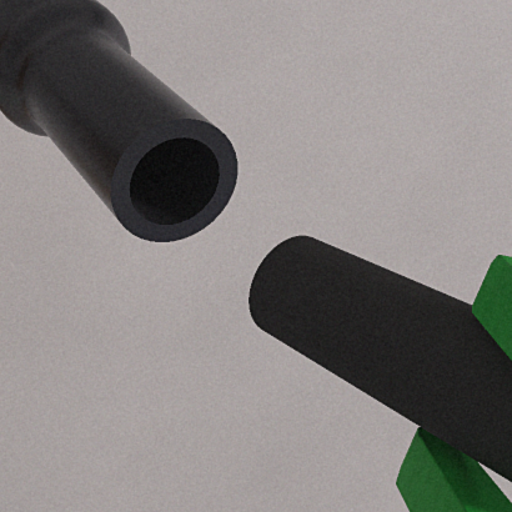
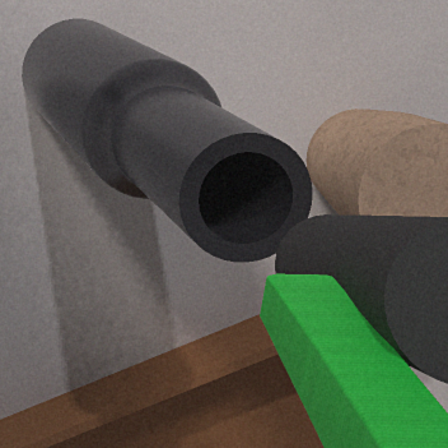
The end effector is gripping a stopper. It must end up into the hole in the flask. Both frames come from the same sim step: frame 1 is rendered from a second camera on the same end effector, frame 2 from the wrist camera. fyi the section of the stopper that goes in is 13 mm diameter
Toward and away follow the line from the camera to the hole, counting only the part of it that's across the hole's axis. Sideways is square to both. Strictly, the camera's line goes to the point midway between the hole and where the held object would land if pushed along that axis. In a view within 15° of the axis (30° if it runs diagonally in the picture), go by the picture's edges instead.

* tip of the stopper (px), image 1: [289, 285]
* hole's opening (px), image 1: [174, 182]
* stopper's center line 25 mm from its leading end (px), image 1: [475, 380]
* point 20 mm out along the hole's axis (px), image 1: [239, 247]
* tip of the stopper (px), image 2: [329, 267]
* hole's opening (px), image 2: [245, 198]
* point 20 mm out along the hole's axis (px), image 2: [300, 238]
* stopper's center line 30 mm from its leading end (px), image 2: [423, 290]
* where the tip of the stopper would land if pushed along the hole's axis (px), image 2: [237, 198]
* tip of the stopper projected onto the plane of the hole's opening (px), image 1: [177, 174]
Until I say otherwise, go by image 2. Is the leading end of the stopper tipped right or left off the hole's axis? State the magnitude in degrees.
right, 7 degrees
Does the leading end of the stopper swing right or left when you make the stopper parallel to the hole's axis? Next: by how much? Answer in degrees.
left, 7 degrees
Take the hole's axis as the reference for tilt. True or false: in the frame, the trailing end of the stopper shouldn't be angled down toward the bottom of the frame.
False
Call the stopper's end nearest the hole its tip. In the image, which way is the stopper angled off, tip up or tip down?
Tip down
